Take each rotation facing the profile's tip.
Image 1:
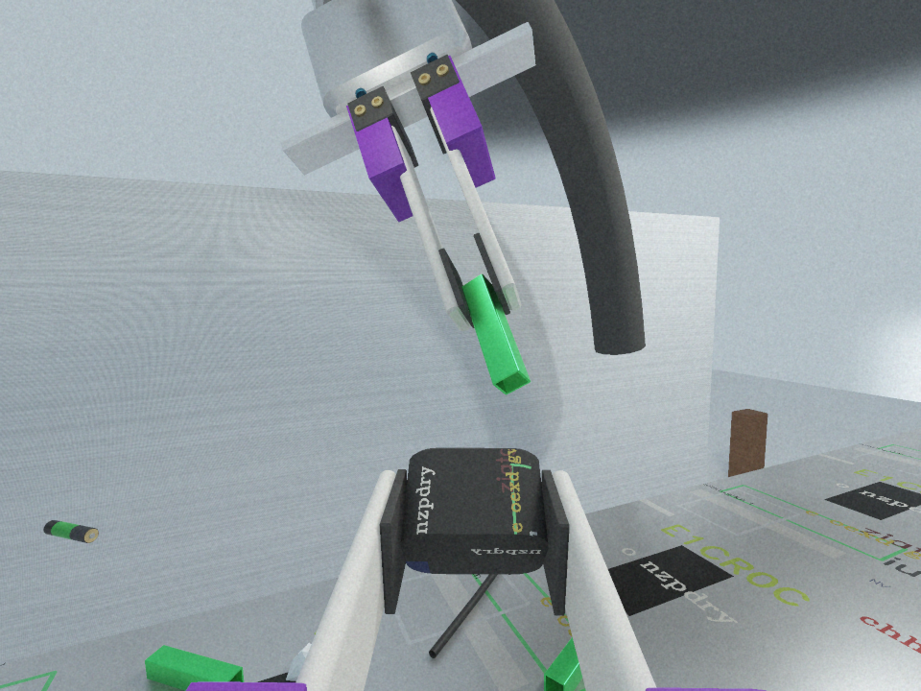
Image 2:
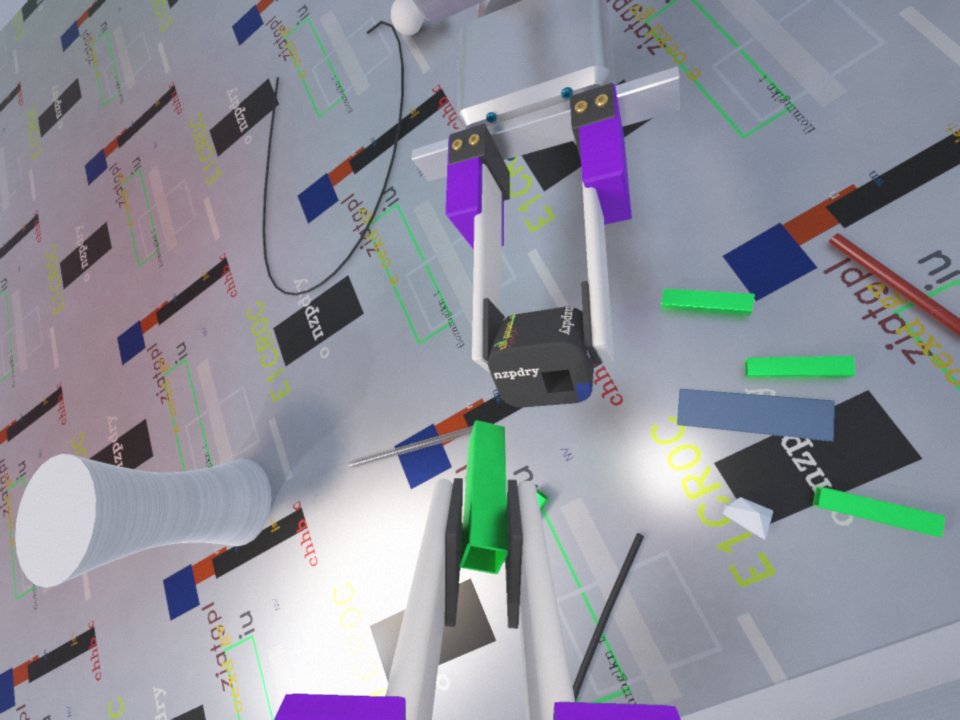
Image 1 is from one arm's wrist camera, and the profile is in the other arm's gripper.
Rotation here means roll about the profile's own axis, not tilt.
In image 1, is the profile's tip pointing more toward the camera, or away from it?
Toward
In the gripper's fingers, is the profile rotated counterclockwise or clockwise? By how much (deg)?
Counterclockwise, 13 degrees
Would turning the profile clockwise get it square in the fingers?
Yes
